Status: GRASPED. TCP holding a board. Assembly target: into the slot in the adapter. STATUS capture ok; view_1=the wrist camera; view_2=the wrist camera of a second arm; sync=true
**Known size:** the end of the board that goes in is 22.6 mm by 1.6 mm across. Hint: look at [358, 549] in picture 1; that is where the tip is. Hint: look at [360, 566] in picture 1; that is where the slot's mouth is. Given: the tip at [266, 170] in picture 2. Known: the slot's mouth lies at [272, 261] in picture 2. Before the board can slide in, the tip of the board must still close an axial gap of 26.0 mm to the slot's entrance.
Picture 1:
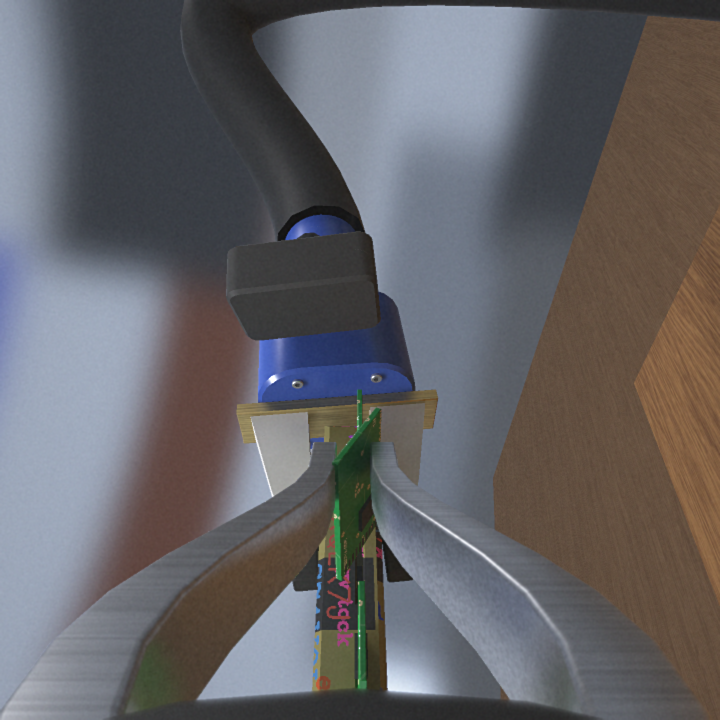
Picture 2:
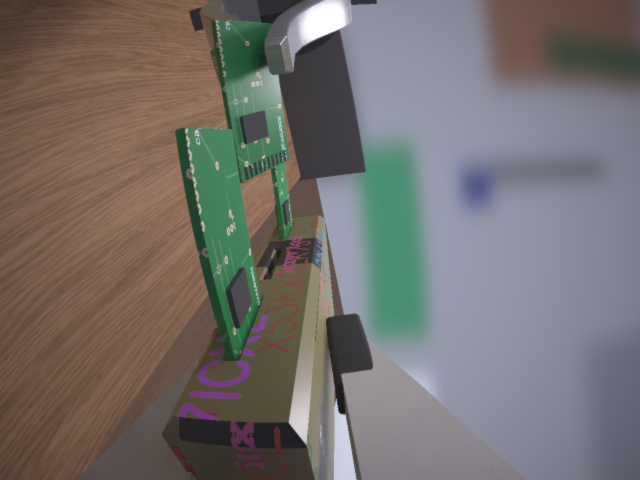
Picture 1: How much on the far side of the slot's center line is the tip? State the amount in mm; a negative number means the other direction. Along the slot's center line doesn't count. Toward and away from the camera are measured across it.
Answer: -7.0
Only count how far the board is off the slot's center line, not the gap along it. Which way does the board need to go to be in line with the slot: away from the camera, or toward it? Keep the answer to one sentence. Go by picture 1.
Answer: It needs to go away from the camera.
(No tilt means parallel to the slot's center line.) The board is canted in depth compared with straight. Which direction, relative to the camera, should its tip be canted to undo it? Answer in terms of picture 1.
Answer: Away from the camera
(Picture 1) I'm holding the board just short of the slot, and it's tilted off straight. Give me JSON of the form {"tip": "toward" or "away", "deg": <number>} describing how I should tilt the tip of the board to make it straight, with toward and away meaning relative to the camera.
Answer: {"tip": "away", "deg": 10.3}
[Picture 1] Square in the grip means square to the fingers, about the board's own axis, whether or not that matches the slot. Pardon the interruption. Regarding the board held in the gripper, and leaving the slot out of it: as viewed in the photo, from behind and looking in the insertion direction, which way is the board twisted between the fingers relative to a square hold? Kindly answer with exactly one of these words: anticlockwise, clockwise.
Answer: clockwise
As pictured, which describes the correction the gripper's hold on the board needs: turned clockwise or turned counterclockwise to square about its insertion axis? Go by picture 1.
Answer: It needs to be turned counterclockwise.
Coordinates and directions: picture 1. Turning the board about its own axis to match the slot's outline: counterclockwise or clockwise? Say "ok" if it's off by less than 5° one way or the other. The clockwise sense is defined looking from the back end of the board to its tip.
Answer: counterclockwise
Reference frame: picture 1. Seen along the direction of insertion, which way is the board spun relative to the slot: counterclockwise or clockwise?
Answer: It's spun clockwise.
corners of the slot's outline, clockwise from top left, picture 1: [356, 534], [362, 534], [363, 602], [357, 602]
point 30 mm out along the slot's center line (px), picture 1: [360, 519]
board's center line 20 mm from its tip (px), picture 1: [358, 501]
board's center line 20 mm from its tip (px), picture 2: [255, 103]
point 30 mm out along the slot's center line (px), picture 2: [256, 159]
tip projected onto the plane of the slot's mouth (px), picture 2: [278, 253]
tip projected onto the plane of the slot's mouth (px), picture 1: [357, 587]
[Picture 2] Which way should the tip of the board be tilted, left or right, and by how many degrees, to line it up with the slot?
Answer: Left, 1.9 degrees
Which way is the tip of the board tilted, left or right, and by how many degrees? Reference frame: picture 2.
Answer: Right, 1.9 degrees
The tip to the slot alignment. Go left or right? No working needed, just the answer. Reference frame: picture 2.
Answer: left
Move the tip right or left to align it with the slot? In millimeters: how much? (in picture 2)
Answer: 2.2 mm left
